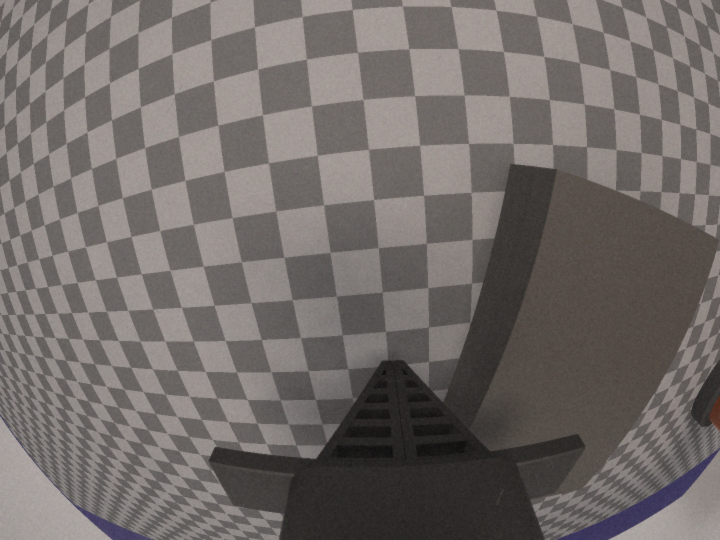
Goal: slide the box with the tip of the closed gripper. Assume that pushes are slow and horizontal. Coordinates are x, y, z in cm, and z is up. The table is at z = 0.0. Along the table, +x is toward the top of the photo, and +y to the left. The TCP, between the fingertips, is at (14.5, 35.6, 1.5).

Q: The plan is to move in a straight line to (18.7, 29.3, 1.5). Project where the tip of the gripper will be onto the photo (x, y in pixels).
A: (561, 266)

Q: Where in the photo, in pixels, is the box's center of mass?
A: (572, 377)

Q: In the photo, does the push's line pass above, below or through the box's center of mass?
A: Above it

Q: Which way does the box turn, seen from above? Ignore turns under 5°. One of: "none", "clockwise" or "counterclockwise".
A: clockwise
